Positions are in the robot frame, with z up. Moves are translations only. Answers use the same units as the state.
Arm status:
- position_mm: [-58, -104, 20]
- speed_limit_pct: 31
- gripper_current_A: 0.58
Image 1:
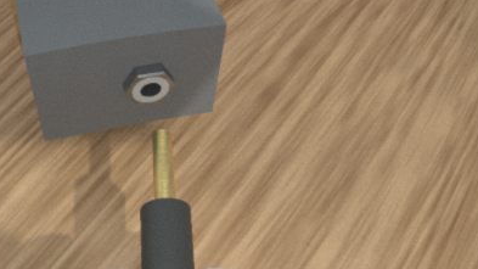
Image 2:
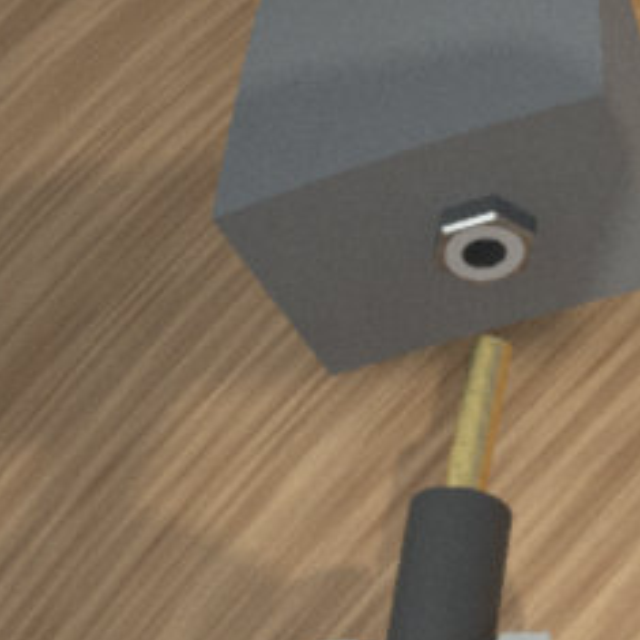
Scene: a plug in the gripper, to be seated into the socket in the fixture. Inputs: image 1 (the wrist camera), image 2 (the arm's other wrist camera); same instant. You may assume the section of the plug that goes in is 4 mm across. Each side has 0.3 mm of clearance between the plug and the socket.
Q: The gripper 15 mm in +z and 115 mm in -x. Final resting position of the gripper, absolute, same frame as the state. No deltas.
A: [-173, -104, 35]
